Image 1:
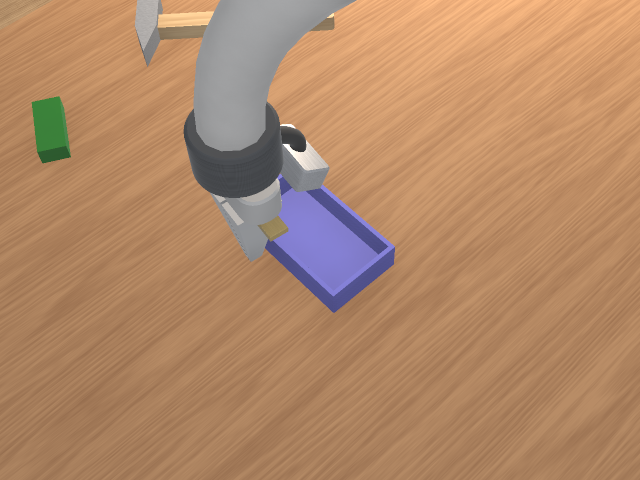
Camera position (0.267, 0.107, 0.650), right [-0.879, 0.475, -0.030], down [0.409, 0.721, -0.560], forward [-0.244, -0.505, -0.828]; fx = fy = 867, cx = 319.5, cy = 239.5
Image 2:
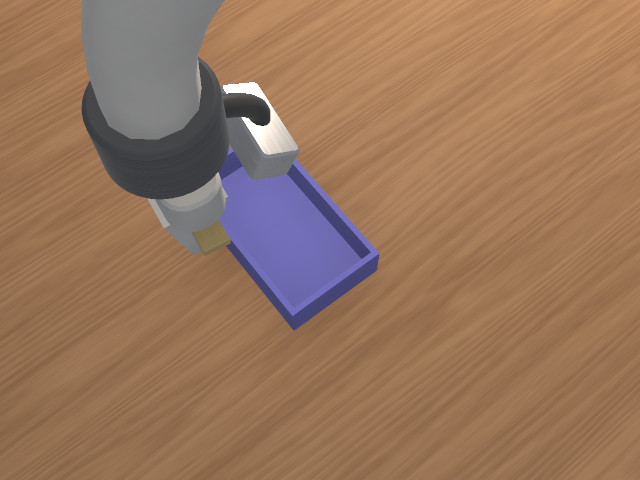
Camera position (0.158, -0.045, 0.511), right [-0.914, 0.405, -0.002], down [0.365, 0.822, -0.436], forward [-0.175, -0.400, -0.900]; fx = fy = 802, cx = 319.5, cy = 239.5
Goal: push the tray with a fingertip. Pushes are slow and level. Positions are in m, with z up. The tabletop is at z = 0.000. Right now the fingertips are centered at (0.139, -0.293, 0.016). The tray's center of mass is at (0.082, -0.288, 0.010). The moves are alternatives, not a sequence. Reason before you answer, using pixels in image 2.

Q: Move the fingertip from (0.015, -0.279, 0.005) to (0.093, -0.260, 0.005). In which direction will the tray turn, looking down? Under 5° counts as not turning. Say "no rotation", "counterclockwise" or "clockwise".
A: Center of mass: (279, 227)
Path: (369, 206) to (280, 268)
Looking along the push, its line passes 0.024 m left of the center of mass.
Pushing on the left turns it clockwise.
Answer: clockwise

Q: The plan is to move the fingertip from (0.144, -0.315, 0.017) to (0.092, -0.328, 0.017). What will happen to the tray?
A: Center of mass: (279, 227)
Path: (181, 222) to (243, 182)
Looking along the push, its line passes 0.041 m left of the center of mass.
Pushing on the left turns it clockwise.
Answer: It slides, and turns clockwise by about 25° (seen from above).

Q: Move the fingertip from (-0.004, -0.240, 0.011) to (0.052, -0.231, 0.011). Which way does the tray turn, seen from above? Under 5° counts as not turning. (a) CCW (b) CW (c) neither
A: Center of mass: (279, 227)
Path: (419, 239) to (352, 279)
Looking along the push, its line passes 0.061 m left of the center of mass.
Pushing on the left turns it clockwise.
Answer: b
